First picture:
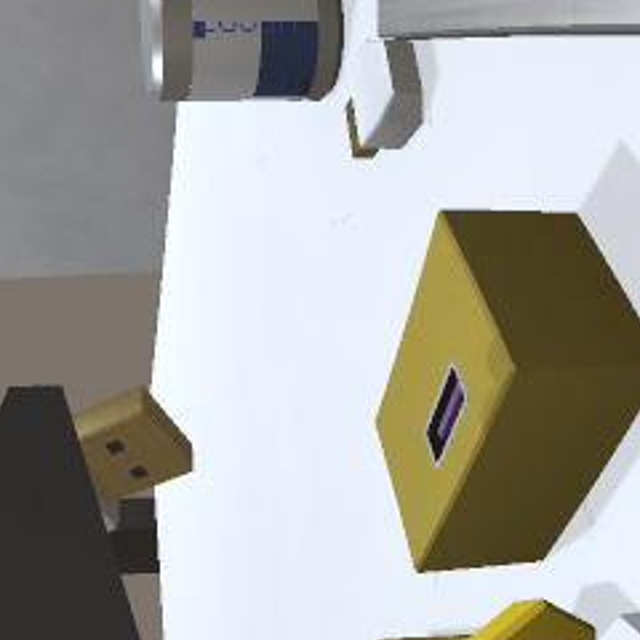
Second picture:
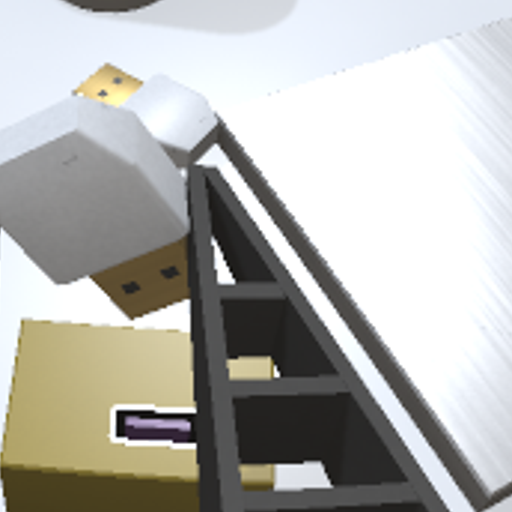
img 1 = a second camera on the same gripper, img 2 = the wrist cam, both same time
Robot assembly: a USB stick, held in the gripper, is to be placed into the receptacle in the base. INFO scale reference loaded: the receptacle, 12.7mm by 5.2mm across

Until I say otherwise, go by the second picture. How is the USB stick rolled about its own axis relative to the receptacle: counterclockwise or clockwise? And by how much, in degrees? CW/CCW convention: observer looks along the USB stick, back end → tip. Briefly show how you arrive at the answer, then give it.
Across its tip, its midline runs from (130, 308) to (216, 275)
Matched to the receptacle, that would run from (130, 304) to (216, 278)
So it's rolled about 5° counterclockwise
Answer: Counterclockwise, 5°
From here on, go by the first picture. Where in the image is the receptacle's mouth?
(445, 416)
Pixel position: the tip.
(169, 428)
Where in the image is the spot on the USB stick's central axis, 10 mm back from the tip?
(96, 458)
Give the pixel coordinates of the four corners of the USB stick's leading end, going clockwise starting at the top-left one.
(142, 383), (193, 443), (194, 472), (142, 411)
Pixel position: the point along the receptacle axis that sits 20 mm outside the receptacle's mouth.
(288, 423)
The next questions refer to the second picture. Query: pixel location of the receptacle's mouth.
(158, 426)
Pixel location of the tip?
(172, 292)
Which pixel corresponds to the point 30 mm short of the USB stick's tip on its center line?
(35, 132)
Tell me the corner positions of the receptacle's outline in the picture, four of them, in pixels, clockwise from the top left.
(116, 408), (200, 413), (199, 444), (114, 438)
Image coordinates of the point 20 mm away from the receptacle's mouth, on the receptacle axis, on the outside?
(165, 354)
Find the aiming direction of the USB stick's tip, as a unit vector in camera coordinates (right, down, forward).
[0.53, 0.65, 0.55]
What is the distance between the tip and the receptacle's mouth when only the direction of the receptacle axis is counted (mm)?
34.1 mm
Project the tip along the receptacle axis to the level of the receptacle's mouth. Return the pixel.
(158, 426)
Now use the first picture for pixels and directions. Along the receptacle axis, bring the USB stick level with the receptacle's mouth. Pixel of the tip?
(445, 416)
